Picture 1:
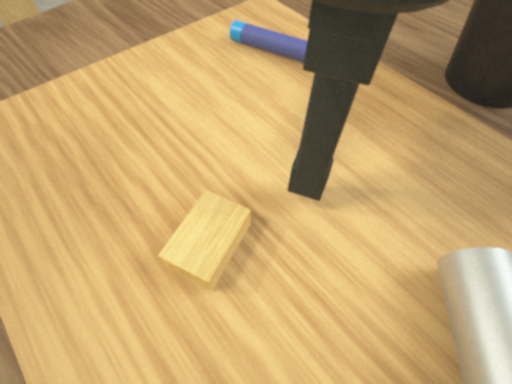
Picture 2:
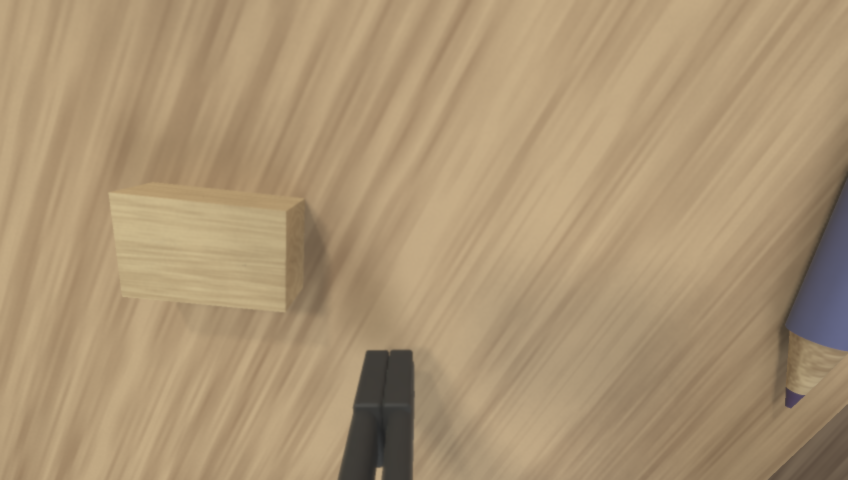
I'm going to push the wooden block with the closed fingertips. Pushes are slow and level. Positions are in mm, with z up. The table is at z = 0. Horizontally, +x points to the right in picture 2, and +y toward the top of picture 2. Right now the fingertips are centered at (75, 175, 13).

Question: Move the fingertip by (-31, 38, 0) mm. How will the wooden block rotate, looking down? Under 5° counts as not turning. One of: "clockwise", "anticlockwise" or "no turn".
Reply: anticlockwise
